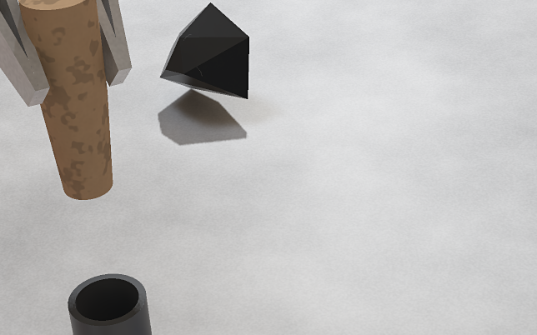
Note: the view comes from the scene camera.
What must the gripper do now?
It's lined up and straight, so slide it straight in.
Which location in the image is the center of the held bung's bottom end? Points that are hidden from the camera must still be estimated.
(88, 185)
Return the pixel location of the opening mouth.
(107, 299)
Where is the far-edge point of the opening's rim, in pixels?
(103, 279)
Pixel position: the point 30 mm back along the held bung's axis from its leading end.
(65, 48)
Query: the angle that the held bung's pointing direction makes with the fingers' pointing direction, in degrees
52°
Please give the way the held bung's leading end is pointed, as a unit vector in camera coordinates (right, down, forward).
[0.09, 0.86, 0.51]
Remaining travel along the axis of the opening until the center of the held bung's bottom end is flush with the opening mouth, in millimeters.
28.6 mm
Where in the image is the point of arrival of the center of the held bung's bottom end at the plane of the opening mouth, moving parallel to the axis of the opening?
(107, 299)
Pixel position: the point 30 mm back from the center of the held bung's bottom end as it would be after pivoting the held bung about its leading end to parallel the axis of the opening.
(65, 48)
